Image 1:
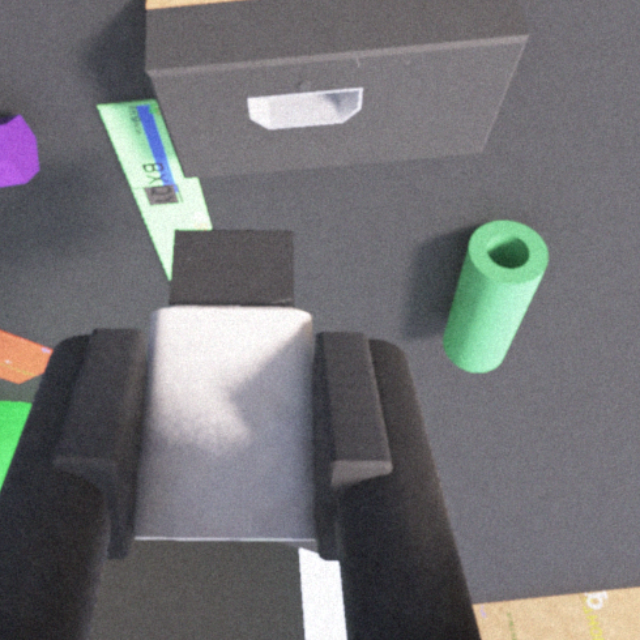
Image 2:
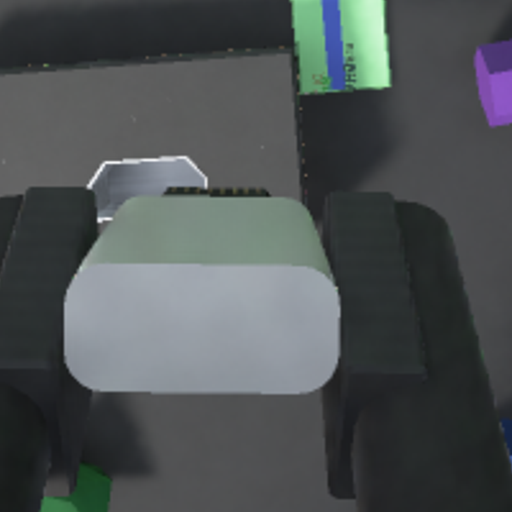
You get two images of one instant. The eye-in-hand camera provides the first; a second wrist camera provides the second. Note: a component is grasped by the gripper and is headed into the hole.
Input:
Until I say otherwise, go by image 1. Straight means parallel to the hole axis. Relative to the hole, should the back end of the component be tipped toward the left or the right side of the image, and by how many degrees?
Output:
Toward the right side, 4 degrees

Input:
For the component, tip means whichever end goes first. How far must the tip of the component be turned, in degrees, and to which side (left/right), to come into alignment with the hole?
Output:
4 degrees, left

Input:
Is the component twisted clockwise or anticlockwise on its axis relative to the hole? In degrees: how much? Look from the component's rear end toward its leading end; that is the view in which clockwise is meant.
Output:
clockwise, 5°

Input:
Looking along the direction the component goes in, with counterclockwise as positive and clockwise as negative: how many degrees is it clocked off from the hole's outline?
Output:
-5°

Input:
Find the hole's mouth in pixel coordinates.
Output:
(305, 109)

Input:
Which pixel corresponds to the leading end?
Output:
(234, 240)

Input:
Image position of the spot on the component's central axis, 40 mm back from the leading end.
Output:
(226, 504)

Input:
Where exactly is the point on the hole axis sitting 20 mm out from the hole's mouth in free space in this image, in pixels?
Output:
(315, 208)

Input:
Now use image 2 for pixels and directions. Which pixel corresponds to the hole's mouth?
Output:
(147, 188)

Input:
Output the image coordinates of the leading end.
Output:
(216, 218)

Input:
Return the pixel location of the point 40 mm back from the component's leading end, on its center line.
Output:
(204, 312)

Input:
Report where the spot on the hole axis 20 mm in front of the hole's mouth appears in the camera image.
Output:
(123, 214)

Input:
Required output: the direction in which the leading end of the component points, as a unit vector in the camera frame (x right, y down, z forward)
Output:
[-0.02, -0.03, 1.00]

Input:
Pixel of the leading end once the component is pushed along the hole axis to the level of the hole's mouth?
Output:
(230, 185)

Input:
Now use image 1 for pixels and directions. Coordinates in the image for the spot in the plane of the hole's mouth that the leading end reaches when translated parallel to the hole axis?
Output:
(228, 115)
